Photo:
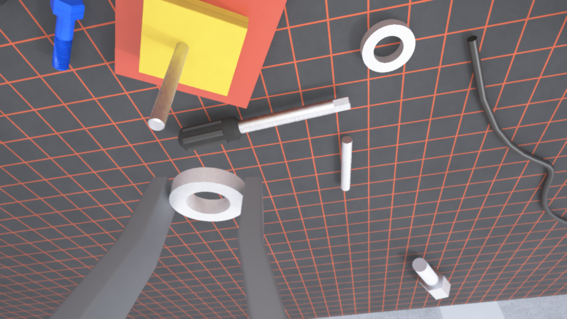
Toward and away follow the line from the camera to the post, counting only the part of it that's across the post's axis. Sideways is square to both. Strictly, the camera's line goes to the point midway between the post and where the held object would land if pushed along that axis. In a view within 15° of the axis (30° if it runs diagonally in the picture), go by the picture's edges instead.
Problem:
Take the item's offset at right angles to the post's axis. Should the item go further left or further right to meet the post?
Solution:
left

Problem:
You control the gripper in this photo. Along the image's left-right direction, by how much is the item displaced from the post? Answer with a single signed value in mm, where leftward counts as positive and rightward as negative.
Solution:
-24.9 mm

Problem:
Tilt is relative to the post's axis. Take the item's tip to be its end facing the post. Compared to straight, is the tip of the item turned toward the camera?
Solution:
Yes

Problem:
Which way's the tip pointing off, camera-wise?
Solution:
Toward the camera.

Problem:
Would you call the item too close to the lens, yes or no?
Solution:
No

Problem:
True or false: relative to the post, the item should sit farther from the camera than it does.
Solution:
False
